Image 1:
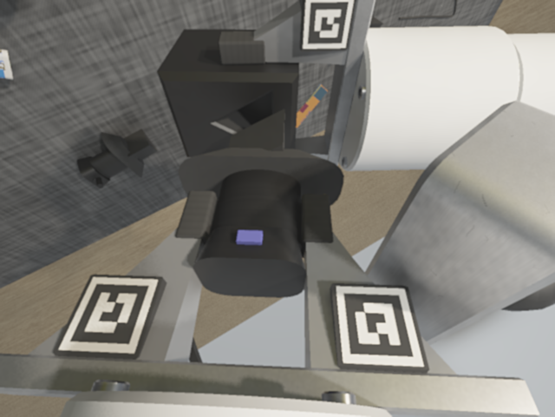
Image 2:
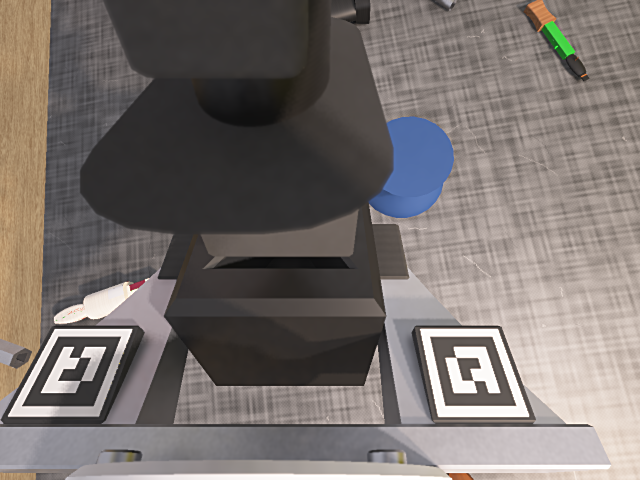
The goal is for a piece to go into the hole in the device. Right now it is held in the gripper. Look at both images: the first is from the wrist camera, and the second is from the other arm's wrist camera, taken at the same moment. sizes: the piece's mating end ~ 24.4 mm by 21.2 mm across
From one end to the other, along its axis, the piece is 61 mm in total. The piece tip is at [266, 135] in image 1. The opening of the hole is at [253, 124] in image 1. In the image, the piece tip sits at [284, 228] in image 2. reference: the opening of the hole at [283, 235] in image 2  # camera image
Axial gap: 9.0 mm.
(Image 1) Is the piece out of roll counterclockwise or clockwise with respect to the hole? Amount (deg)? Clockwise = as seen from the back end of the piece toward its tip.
0°

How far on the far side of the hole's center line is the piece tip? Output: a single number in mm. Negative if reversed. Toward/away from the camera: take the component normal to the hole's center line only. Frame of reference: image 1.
-2.4

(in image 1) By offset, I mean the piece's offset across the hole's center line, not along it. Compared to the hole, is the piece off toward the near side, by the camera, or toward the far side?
Toward the near side, 2.4 mm.
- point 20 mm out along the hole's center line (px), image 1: [247, 156]
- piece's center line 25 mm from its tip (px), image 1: [261, 180]
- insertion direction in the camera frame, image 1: [0.04, -0.79, 0.61]
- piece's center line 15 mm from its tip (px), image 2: [276, 159]
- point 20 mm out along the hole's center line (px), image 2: [274, 158]
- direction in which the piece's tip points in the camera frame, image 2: [0.00, 0.67, 0.74]
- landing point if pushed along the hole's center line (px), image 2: [288, 258]
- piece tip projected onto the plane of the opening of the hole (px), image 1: [268, 121]
